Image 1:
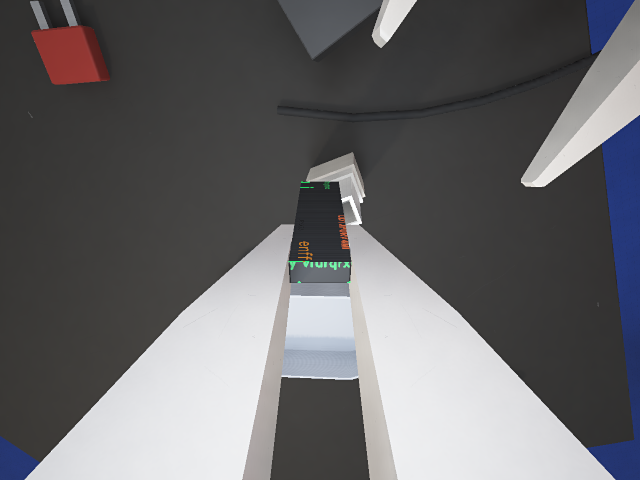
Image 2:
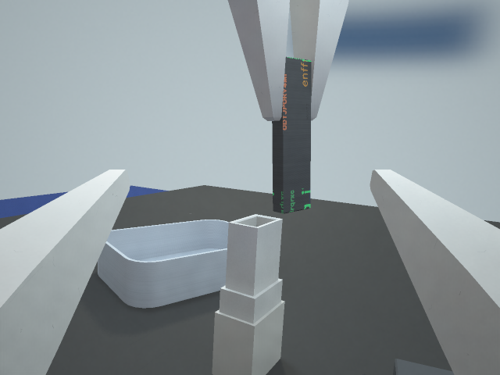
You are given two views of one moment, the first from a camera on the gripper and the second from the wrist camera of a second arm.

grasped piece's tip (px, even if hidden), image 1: (319, 188)
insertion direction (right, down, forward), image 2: [-0.06, 0.99, 0.13]
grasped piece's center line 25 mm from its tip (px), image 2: (291, 162)
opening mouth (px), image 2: (256, 220)
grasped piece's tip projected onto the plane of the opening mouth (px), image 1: (321, 183)
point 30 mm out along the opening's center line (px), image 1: (330, 242)
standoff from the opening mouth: 9.6 mm
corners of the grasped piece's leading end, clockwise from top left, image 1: (302, 182), (337, 182), (337, 195), (302, 195)
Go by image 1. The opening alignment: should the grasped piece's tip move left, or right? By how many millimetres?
9.4 mm right
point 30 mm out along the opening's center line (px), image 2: (259, 167)
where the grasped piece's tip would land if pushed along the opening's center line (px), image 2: (290, 227)
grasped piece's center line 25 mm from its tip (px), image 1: (319, 207)
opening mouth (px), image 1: (332, 217)
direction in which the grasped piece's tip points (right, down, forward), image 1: [0.00, -0.49, 0.87]
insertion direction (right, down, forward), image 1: [0.08, -0.47, 0.88]
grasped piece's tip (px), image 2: (291, 210)
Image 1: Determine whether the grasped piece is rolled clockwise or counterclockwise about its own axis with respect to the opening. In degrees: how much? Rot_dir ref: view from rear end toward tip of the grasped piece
22° clockwise
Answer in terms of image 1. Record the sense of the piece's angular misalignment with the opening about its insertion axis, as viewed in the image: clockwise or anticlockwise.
clockwise
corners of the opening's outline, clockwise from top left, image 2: (234, 222), (257, 215), (277, 218), (256, 226)
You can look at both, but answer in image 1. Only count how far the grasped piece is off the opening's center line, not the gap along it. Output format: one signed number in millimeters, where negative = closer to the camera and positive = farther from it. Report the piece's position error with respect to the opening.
-19.7
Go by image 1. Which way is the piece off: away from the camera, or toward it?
toward
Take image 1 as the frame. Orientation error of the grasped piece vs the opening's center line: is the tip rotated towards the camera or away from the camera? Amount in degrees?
1° towards
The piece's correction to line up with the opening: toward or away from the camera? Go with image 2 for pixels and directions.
Away
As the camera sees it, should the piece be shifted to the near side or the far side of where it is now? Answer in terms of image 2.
the far side
